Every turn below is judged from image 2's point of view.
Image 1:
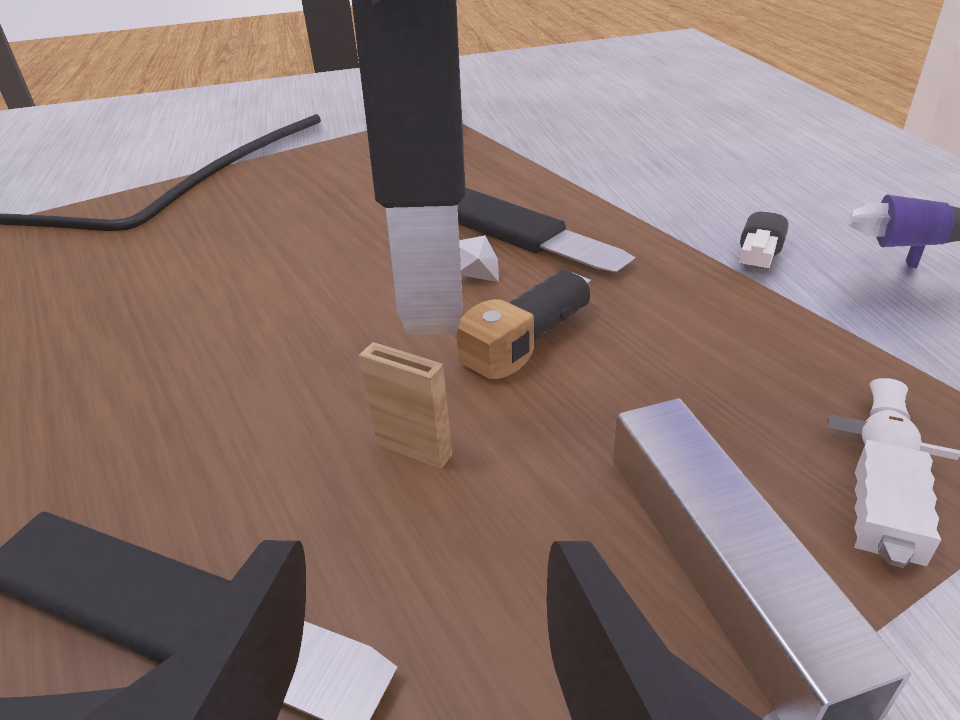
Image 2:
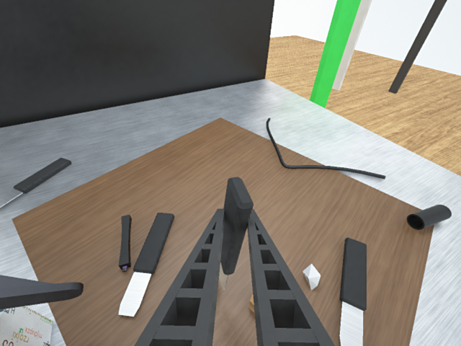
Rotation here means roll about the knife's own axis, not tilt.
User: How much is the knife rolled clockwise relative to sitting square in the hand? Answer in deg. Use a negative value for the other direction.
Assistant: -18
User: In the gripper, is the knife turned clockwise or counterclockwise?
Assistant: Counterclockwise
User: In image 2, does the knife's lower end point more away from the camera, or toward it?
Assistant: Away
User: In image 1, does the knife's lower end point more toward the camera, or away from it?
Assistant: Away
